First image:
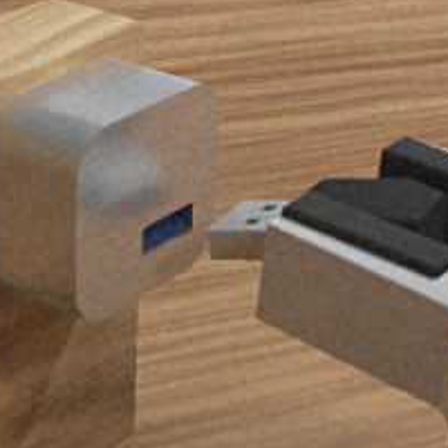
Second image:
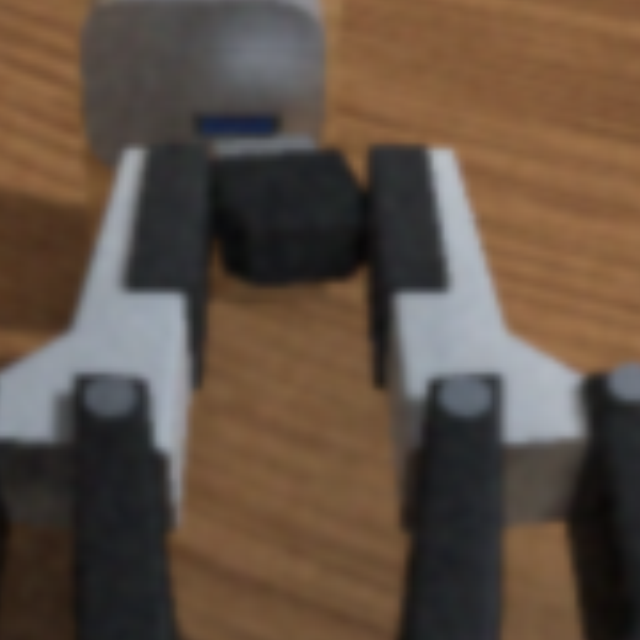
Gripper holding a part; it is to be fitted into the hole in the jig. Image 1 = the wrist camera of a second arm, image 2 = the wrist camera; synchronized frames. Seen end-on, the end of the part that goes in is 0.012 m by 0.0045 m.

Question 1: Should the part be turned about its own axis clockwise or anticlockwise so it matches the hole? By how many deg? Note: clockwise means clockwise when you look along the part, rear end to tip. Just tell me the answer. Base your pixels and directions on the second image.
1.0 degrees clockwise

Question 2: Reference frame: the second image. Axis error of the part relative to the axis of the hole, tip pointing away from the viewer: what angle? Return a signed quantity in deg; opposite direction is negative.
14.1

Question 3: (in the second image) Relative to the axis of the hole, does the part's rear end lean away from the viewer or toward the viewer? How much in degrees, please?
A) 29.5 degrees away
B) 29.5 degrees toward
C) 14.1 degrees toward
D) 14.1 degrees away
C

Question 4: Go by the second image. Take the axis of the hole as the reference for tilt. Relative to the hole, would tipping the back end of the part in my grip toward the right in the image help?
No

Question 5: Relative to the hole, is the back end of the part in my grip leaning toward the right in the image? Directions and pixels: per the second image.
Yes

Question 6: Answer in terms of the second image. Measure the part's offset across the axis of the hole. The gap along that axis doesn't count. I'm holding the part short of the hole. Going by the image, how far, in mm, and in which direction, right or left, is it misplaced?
3.5 mm, right

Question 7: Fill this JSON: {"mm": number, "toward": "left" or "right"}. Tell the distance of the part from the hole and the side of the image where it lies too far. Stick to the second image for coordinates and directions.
{"mm": 3.5, "toward": "right"}

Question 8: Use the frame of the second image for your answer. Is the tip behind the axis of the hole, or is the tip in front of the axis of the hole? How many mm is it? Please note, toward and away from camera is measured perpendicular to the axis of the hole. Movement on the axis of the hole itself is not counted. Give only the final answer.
1.0 mm in front
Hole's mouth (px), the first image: [167, 229]
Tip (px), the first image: [227, 229]
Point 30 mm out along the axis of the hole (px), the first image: [354, 292]
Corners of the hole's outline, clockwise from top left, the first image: [142, 228], [193, 200], [192, 230], [141, 259]
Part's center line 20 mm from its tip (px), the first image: [358, 230]
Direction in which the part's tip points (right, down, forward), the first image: [-0.93, -0.03, 0.37]
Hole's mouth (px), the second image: [236, 128]
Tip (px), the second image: [263, 153]
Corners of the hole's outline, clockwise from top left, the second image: [191, 113], [282, 113], [282, 142], [191, 141]
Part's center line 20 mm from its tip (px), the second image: [287, 214]
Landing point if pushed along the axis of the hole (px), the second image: [262, 121]
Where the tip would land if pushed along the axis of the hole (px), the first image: [182, 214]

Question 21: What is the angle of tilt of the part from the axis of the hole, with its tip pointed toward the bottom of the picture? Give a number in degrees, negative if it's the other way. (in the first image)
15.7

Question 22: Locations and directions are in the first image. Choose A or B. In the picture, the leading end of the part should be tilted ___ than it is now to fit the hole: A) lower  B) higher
B
